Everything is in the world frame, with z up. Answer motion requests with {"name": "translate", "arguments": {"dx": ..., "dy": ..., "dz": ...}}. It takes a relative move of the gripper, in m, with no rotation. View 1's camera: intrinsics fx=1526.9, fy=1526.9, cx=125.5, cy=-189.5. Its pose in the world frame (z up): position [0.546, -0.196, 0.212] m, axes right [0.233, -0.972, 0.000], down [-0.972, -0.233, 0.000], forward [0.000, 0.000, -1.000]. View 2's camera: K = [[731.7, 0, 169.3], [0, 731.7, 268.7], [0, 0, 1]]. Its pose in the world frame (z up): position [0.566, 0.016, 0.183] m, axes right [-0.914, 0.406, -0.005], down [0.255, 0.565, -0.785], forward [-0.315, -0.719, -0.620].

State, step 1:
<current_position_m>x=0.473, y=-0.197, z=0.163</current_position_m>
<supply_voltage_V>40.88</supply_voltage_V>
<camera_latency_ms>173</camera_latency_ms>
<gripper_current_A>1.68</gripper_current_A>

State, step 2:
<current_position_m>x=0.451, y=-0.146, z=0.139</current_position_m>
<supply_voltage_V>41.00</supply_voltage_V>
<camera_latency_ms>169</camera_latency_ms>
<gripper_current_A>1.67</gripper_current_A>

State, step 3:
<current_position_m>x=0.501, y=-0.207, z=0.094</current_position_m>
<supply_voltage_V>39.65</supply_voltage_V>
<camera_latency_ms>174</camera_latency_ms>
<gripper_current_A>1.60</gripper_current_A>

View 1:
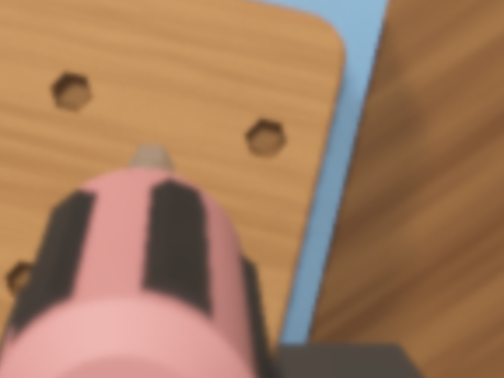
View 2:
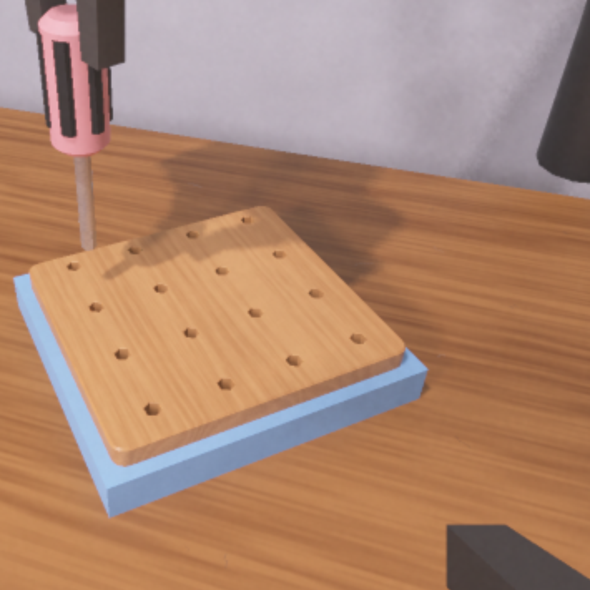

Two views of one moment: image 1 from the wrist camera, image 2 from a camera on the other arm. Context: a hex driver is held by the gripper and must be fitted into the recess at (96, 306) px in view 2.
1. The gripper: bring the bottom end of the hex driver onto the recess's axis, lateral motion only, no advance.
{"name": "translate", "arguments": {"dx": 0.003, "dy": 0.012, "dz": 0.000}}
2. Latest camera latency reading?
174 ms
